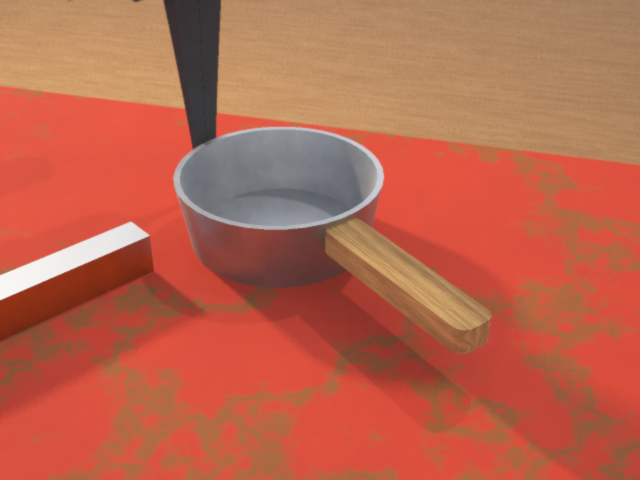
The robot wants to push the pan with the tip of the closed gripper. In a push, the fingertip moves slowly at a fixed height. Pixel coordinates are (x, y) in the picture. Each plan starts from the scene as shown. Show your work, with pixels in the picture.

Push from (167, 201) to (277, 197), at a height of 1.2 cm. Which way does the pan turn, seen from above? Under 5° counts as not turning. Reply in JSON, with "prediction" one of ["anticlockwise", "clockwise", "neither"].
Center of mass: (288, 219)
Looking along the push, its line passes 3.3 cm left of the center of mass.
Pushing on the left turns it clockwise.
Answer: {"prediction": "clockwise"}

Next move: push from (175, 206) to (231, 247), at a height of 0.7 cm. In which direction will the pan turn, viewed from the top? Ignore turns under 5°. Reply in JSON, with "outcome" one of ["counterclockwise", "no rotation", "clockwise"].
Center of mass: (288, 219)
Looking along the push, its line passes 3.5 cm right of the center of mass.
Pushing on the right turns it counterclockwise.
Answer: {"outcome": "counterclockwise"}

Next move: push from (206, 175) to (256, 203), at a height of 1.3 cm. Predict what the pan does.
Center of mass: (288, 219)
Looking along the push, its line passes 0.2 cm left of the center of mass.
That leaves almost no lever to turn it.
Answer: It slides along with almost no turn.

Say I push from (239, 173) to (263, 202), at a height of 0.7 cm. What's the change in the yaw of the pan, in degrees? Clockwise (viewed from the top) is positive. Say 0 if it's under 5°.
Center of mass: (288, 219)
The line of the push goes through the center of mass.
That leaves almost no lever to turn it.
Answer: 0

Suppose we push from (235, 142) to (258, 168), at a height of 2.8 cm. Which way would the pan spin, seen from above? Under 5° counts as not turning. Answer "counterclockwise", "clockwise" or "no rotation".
Center of mass: (288, 219)
The line of the push goes through the center of mass.
That leaves almost no lever to turn it.
Answer: no rotation
